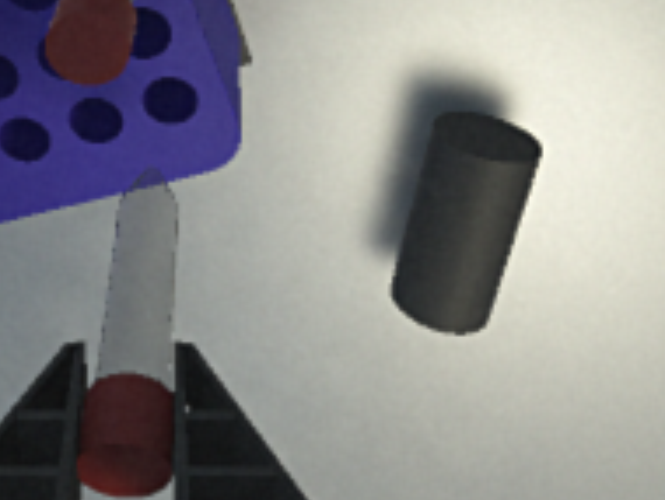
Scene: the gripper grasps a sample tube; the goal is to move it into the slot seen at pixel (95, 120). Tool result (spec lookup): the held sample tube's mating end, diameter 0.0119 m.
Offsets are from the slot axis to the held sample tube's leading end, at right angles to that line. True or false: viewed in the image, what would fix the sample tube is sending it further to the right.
False
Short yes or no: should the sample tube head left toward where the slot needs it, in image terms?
Yes
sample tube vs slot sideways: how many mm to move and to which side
14 mm, left
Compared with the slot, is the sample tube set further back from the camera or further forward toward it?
Further forward
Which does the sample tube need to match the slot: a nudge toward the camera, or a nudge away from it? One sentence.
It needs a nudge away from the camera.
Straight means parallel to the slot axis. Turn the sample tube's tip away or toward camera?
away
